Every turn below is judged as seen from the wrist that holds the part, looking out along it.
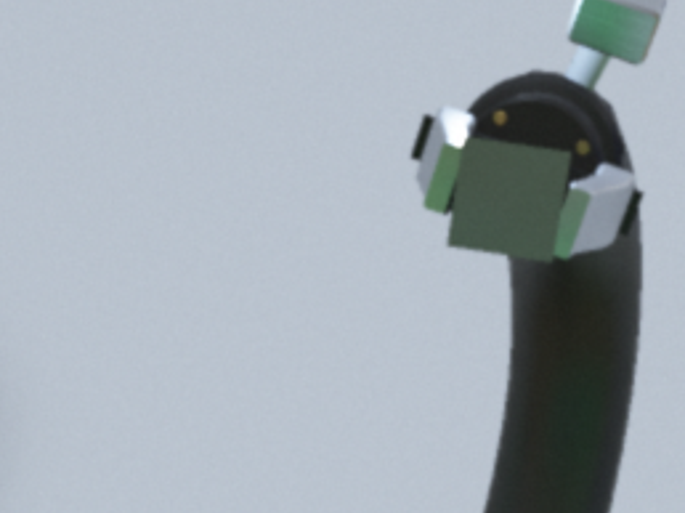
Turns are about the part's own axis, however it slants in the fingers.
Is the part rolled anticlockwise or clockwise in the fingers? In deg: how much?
Clockwise, 11°
